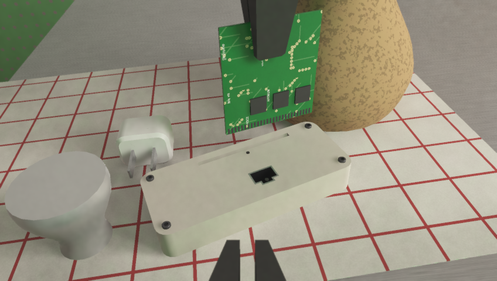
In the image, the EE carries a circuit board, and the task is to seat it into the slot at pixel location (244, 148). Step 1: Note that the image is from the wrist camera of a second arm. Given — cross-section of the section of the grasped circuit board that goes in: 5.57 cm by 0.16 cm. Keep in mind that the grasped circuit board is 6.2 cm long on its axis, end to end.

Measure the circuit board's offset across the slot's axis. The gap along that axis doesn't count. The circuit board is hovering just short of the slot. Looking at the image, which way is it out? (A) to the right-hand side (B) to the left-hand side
A
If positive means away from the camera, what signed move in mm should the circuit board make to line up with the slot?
-14.2 mm
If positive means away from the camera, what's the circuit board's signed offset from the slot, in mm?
+14.2 mm
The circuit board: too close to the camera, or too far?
Too far
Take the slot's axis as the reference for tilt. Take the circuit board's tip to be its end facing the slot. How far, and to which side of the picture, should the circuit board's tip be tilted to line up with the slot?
2° to the right
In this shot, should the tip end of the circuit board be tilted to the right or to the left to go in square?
It should be tilted to the right.
